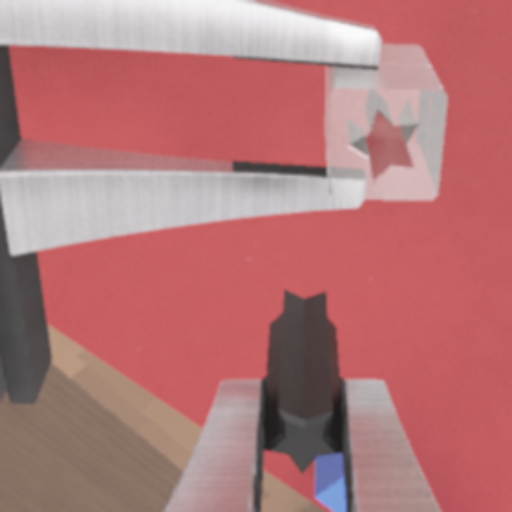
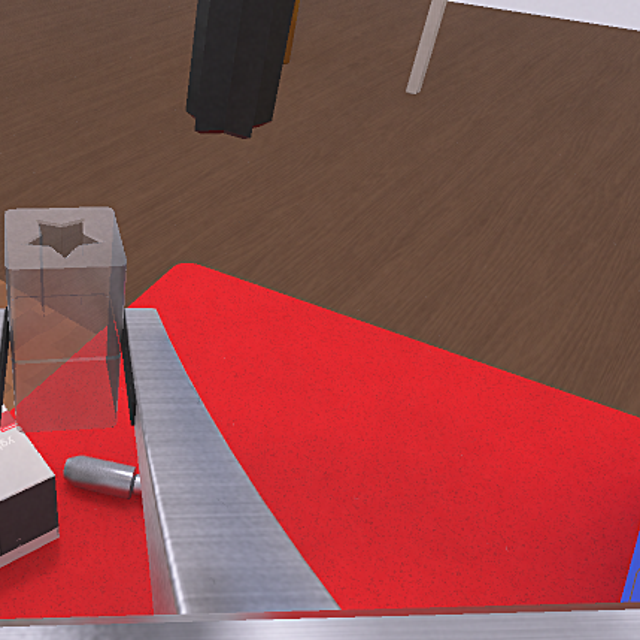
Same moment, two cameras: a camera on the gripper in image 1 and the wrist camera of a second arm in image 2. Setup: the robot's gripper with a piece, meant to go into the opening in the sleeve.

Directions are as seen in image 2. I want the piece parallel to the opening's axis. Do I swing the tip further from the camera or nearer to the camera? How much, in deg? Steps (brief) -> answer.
If it were straight, the piece would be seen about 70° from end-on
It's seen about 70° from end-on
Its tail end leans 70 - 70 = 0°
So: 0 degrees

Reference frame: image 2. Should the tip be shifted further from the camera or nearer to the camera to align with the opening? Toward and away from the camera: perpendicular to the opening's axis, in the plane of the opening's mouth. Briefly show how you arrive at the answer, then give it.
Image 2: tip at x=225, y=126, opening at x=62, y=235
Image 1: tip at x=303, y=313, opening at x=386, y=146
Let g be the gap along the axis, d the offset away from image 2's camera, and s the offset to the right in image 2
s ≈ 24.1 mm
In image 2 it looks 14.9 mm out along the axis: 0.87 g + 0.49 d - 0.06 s = 14.9
In image 1 it looks -21.4 mm across the axis (right is positive): 0.88 d - 0.47 s = -21.4
Solving: g = 25.2 mm, d = -11.4 mm
So: Further

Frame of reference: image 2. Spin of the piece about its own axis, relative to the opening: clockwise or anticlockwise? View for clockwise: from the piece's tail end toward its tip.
Anticlockwise
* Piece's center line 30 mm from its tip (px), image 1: x=303, y=410
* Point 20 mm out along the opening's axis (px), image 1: x=396, y=184
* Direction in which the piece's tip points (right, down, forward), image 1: [-0.05, -0.60, 0.80]
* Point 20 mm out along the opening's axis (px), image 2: x=62, y=123
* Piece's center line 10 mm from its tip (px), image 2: x=237, y=49
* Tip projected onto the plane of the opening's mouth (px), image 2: x=202, y=279
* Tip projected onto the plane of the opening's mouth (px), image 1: x=303, y=254
